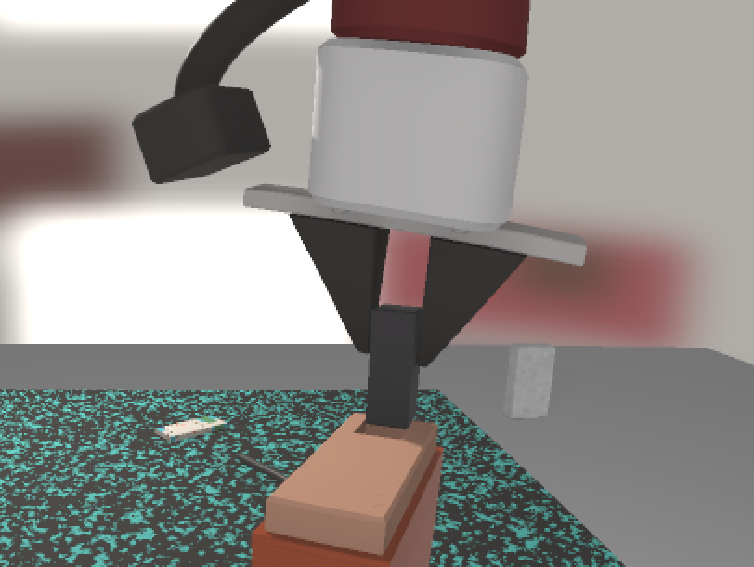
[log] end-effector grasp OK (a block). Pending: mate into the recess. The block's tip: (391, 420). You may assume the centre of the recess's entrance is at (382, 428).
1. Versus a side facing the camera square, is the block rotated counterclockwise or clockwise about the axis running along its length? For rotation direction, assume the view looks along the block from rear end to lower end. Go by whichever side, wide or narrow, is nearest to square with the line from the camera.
clockwise
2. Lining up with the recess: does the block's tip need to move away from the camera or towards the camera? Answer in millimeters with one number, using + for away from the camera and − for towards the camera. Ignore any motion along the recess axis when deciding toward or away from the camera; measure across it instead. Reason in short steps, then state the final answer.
Lower end at (391, 420), recess at (382, 428)
Gap along the axis ≈ 0.3 mm
Pushed straight in, it lands at (391, 421)
Its miss has a component of 7.4 px away from the camera
Scale that way ≈ 1.0 px/mm
Offset = 7.4 / 1.0 = 7.4 mm
Answer: -7.4
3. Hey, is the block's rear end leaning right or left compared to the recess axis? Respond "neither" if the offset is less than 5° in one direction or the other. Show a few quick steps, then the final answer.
Lower end at (391, 420)
30 mm back along its center line: (397, 331)
If it were straight, that would be at (396, 331)
The difference has a component of 0.1 px right
At about 3.11 px/mm, that's 0.1 / 3.11 = 0.0 mm
Its rear end leans asin(0.0 / 30) = 0° that way
Answer: neither
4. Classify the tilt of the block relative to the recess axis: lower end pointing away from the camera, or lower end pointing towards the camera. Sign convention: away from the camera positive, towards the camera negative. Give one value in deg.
0
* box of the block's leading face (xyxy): [367, 412, 413, 429]
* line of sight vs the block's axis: 72°
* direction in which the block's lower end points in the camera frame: [-0.02, 0.97, 0.23]
